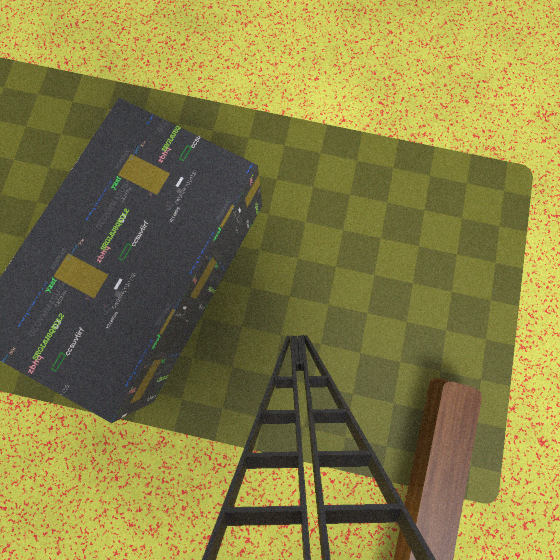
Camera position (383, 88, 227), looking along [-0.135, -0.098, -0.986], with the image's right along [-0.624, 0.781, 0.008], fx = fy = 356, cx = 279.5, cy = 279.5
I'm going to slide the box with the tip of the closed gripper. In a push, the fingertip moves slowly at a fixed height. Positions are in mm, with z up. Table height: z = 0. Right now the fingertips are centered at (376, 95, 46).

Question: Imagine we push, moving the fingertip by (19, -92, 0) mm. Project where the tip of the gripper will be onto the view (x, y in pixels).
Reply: (135, 256)

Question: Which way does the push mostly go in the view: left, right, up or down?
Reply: left

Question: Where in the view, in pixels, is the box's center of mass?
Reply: (137, 260)

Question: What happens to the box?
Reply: It slides along with almost no turn.
